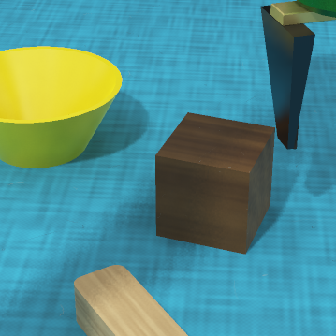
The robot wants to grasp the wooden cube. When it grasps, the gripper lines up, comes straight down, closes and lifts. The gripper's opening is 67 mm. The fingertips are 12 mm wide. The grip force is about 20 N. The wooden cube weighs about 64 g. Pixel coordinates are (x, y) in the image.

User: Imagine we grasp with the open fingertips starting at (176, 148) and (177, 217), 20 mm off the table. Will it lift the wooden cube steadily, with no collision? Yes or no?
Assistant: Yes
